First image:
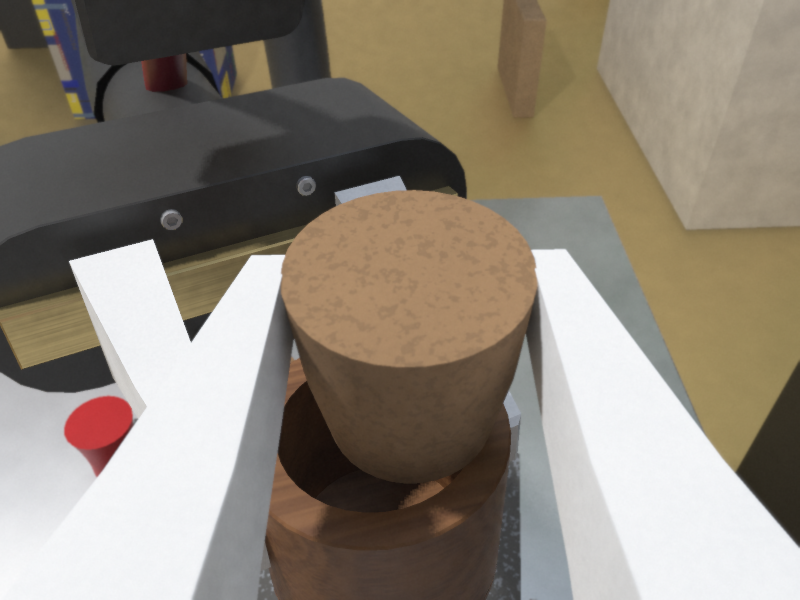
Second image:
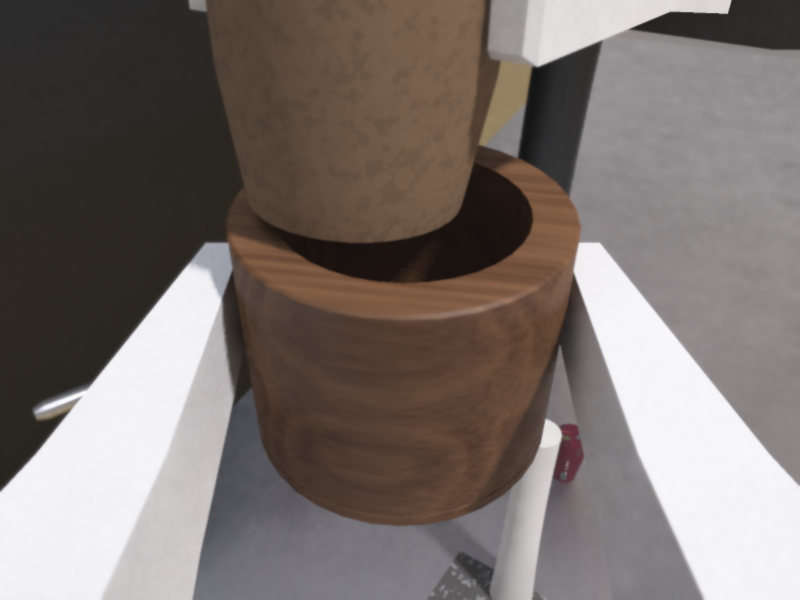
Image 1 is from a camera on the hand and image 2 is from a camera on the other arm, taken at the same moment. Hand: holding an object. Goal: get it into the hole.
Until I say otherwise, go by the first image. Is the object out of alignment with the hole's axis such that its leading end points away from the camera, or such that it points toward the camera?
Away
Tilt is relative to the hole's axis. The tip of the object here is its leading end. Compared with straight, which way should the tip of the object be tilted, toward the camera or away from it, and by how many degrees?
Toward the camera, 6°
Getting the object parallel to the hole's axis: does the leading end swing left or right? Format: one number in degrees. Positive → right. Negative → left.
0
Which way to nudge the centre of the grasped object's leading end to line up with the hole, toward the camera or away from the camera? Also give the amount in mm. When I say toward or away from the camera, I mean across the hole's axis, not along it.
Toward, 1.7 mm
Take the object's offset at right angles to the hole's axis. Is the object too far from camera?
Yes
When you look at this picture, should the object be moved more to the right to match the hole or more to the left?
left
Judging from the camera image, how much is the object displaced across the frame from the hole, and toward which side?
6.0 mm toward the right
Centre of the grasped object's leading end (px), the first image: [410, 410]
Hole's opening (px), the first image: [375, 425]
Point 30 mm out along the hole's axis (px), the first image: [365, 285]
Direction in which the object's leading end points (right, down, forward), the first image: [0.02, 0.71, 0.70]
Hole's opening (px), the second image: [403, 207]
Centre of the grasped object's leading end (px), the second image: [355, 193]
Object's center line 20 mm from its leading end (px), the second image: [358, 31]
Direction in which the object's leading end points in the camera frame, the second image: [-0.05, 0.85, 0.52]
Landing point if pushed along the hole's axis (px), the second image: [356, 203]
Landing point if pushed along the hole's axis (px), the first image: [410, 416]
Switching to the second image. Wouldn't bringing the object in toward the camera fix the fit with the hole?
Yes
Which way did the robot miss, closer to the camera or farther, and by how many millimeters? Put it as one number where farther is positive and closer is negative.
+1.1 mm
